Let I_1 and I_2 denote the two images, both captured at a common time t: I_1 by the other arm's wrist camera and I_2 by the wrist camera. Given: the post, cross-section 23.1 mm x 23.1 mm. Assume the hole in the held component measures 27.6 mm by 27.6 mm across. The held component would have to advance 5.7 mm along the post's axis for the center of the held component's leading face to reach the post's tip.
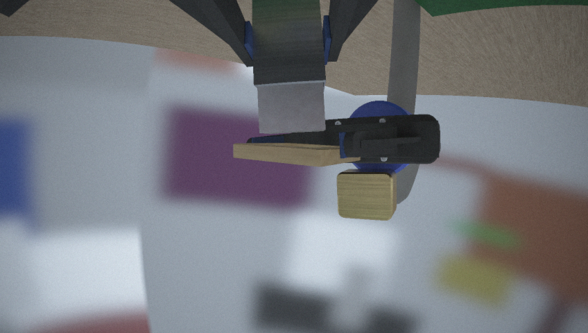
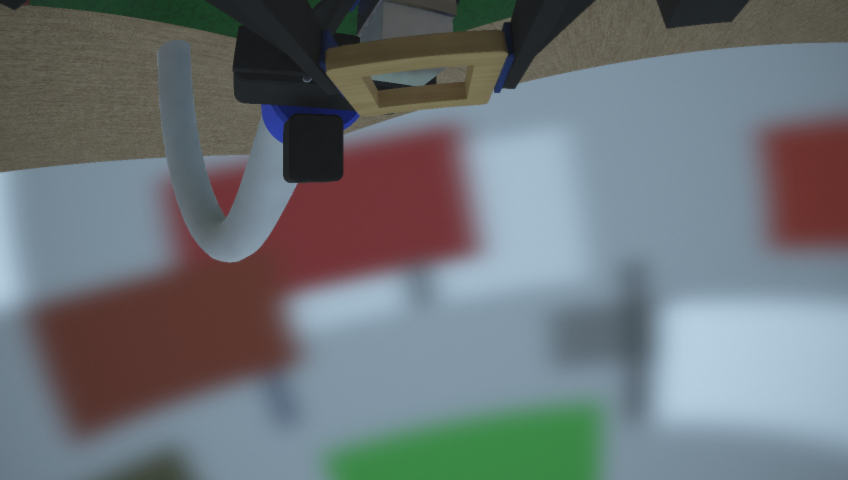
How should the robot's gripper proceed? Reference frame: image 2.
Tilt the held component's rear end 5° to the left and 2° nearer to the camera, pivoting on its leading end. Twist it 29° clockwise, as seen from its rear end. Move the held component 0.004 m to the left and 0.012 m further from the camera. Then guide it straight on.
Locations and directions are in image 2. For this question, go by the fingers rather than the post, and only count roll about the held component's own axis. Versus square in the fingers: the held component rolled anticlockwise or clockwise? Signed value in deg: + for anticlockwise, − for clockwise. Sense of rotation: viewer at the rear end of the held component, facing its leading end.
0
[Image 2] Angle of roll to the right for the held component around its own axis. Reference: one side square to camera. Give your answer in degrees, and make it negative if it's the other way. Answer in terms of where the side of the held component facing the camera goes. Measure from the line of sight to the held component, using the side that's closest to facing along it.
-1
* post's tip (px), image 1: [294, 131]
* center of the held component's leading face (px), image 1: [300, 145]
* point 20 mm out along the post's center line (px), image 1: [297, 182]
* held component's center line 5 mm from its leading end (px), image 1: [300, 156]
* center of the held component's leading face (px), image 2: [418, 69]
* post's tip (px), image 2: [404, 69]
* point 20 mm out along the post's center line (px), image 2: [404, 128]
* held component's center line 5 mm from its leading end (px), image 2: [420, 85]
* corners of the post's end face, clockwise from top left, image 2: [382, 47], [454, 62], [421, 87], [358, 78]
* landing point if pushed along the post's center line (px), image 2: [418, 51]
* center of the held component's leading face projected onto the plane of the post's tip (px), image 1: [299, 132]
